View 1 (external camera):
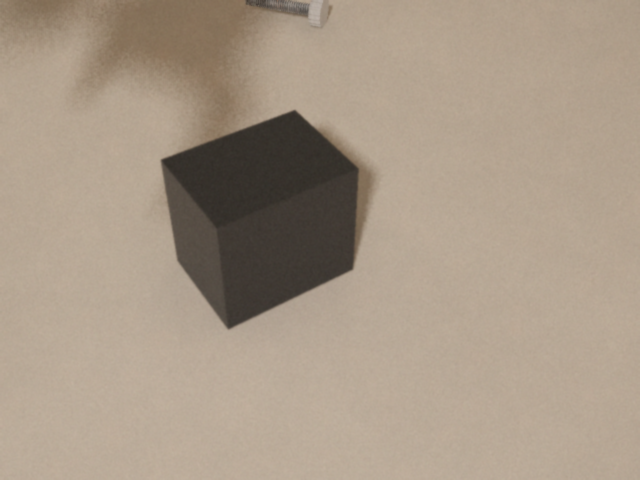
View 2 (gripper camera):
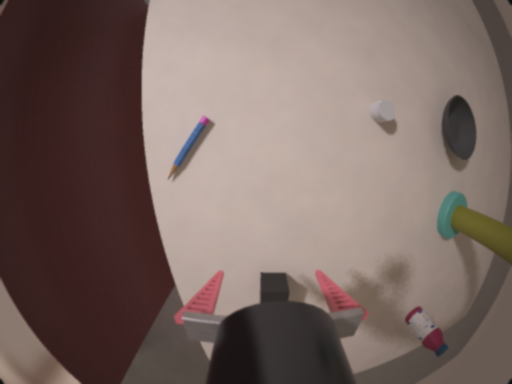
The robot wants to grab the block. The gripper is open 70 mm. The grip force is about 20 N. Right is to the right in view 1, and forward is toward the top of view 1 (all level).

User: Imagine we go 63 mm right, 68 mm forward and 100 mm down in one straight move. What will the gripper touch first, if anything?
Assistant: Nothing
